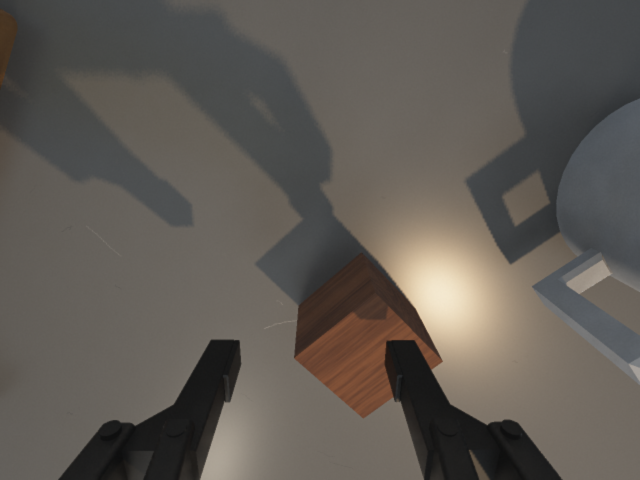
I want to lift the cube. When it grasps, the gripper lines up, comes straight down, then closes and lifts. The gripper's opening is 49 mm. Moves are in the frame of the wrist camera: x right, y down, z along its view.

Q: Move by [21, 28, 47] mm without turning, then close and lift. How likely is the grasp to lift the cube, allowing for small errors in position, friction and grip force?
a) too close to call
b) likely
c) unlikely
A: c

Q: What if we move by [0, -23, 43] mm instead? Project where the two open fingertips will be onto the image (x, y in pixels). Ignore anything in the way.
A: [261, 272] and [368, 273]

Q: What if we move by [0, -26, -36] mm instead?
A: [207, 289] and [411, 290]

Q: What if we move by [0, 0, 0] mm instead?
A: [240, 353] and [385, 353]

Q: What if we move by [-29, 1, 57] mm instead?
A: [207, 319] and [306, 319]

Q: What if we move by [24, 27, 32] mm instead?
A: [313, 393] and [427, 393]

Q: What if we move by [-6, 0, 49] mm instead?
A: [249, 320] and [353, 320]
